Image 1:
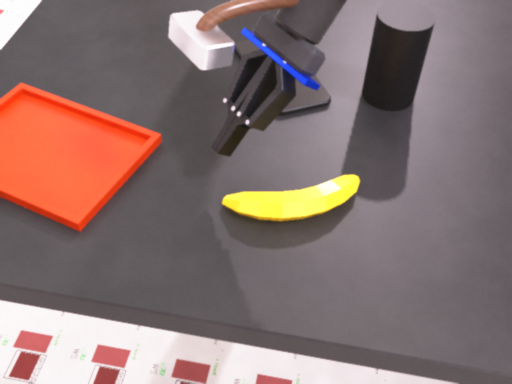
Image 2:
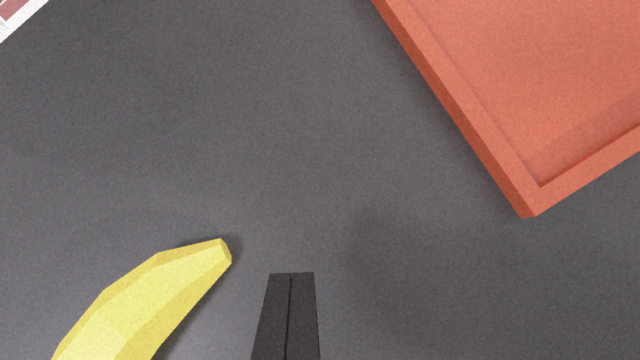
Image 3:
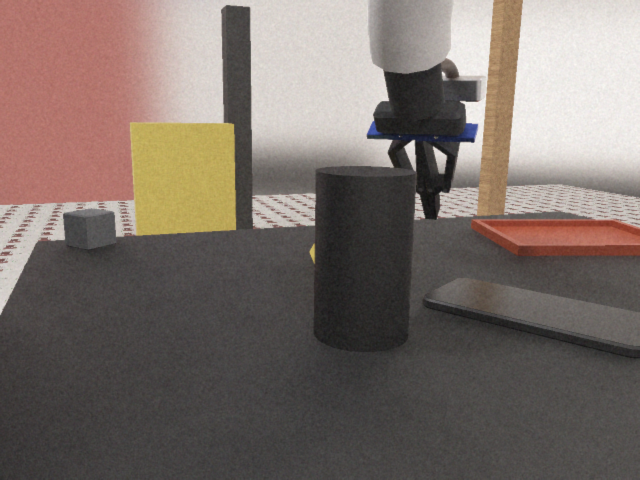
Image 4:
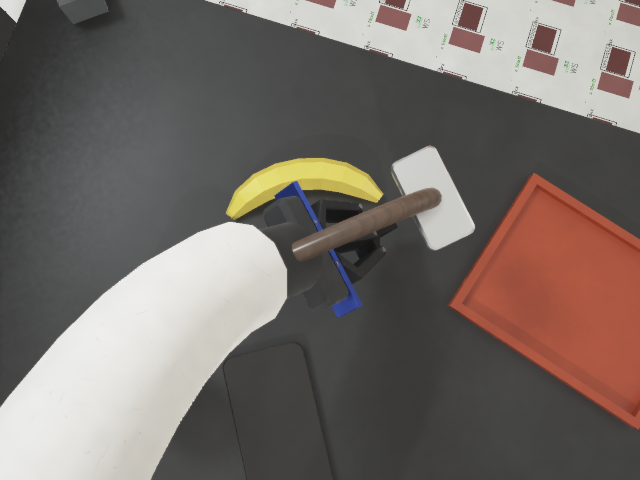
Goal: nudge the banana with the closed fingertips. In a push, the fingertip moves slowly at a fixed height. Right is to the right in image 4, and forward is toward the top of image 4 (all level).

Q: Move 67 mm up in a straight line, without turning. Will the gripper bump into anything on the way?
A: No.
